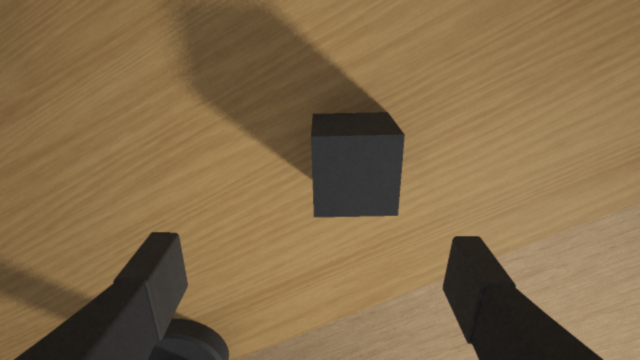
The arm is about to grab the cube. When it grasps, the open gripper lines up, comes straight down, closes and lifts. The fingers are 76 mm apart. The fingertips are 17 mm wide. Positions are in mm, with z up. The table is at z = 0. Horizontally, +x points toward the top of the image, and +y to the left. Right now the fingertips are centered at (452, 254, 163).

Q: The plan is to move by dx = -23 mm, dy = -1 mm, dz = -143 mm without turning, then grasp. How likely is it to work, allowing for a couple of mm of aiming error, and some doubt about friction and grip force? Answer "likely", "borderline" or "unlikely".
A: unlikely

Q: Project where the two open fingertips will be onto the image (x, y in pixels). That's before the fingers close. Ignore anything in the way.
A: (264, 157) and (374, 158)
